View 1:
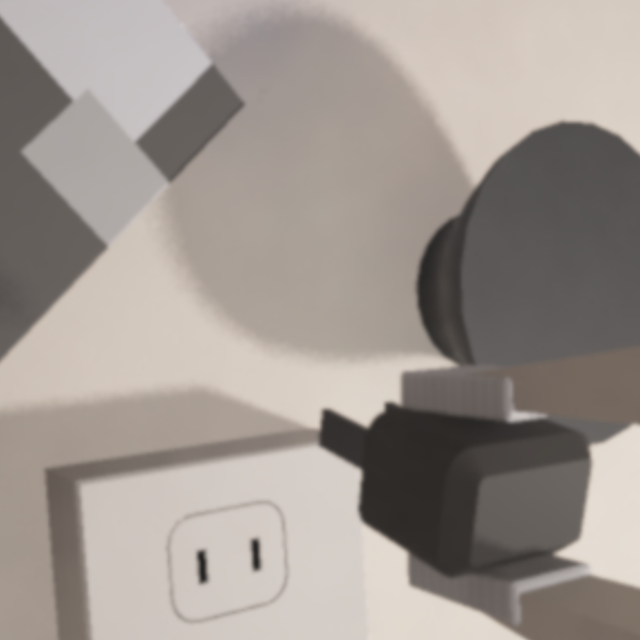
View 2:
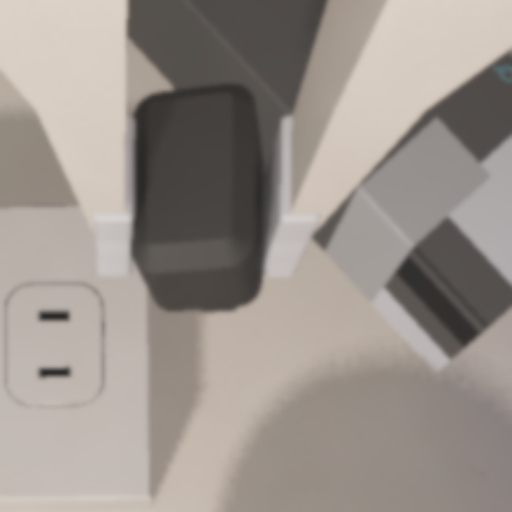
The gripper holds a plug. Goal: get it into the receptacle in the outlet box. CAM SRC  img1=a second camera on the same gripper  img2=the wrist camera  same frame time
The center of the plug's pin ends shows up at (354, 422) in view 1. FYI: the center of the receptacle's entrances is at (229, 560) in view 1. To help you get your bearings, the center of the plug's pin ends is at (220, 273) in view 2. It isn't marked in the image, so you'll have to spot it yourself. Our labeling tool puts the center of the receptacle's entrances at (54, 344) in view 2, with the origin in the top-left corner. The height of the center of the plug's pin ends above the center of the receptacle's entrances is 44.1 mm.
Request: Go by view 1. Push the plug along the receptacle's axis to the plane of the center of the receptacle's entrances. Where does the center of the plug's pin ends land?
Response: (225, 403)
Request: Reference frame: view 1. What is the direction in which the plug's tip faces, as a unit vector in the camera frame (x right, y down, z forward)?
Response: [-0.49, -0.23, 0.84]
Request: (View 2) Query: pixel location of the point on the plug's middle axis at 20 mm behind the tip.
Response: (206, 225)
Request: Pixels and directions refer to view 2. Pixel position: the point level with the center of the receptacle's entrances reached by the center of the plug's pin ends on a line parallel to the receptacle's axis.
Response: (200, 348)
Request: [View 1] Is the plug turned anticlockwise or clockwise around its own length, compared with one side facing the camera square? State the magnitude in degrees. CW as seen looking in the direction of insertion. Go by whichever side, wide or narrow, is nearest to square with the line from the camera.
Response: 27° anticlockwise
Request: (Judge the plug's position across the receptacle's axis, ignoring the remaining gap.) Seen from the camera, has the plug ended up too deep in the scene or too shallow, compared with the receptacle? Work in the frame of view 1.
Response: Too shallow
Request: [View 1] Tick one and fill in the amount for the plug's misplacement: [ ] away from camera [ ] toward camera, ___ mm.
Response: Toward camera, 11.4 mm
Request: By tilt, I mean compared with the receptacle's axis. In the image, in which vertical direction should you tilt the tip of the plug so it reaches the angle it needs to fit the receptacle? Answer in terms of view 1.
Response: Down
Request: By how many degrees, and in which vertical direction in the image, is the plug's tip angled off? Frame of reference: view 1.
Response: 11° up
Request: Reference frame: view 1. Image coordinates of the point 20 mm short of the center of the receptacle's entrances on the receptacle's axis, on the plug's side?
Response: (280, 583)
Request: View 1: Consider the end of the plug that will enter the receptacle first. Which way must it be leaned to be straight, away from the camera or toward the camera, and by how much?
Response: Away from the camera, 5°
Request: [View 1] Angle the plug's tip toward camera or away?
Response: away
